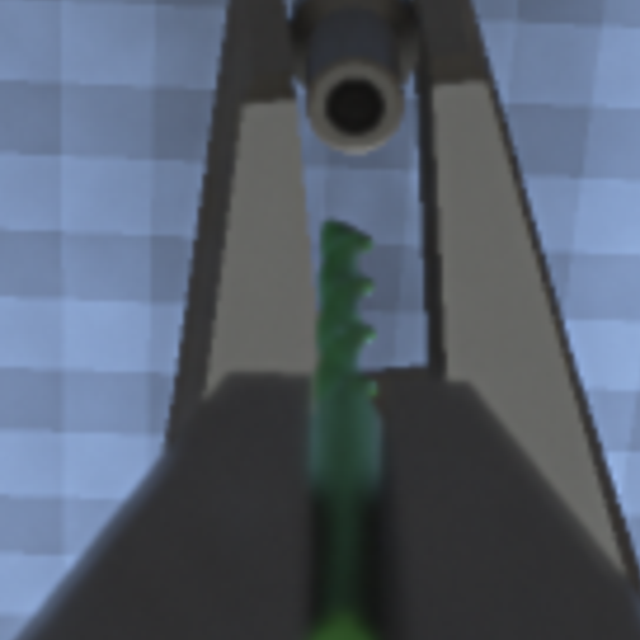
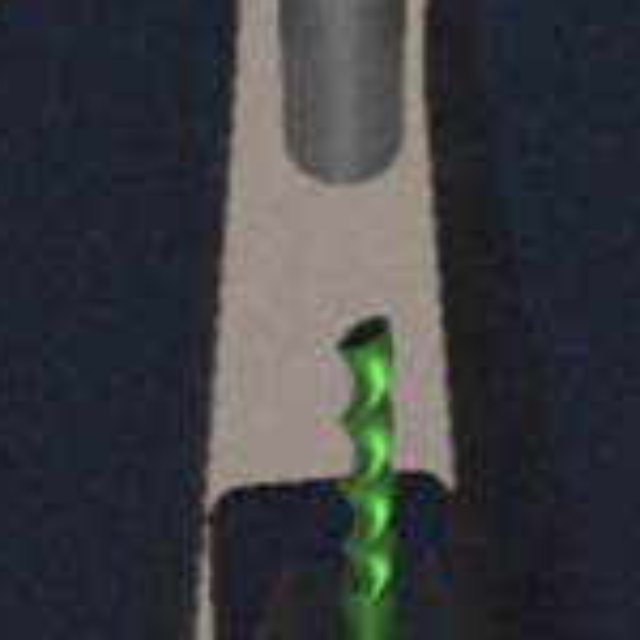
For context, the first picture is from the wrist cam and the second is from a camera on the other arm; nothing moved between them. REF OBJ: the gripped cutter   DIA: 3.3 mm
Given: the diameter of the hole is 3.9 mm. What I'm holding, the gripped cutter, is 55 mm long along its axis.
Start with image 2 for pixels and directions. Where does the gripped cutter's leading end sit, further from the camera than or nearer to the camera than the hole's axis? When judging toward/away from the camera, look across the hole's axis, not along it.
nearer
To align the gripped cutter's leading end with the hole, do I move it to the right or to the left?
left
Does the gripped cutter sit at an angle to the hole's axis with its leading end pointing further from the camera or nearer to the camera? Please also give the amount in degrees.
1 degree nearer
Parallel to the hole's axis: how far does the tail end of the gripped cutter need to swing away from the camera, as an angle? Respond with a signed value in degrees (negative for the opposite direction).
-1
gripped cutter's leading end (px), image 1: x=346, y=235
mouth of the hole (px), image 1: x=355, y=106
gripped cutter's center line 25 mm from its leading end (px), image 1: x=344, y=382
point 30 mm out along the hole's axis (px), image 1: x=360, y=256
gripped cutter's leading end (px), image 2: x=364, y=333
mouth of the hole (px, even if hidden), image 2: x=344, y=139
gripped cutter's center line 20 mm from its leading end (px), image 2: x=367, y=502
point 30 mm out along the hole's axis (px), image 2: x=348, y=424
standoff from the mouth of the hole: 10.7 mm
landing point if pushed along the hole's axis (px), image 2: x=363, y=222
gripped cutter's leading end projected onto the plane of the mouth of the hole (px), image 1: x=345, y=184
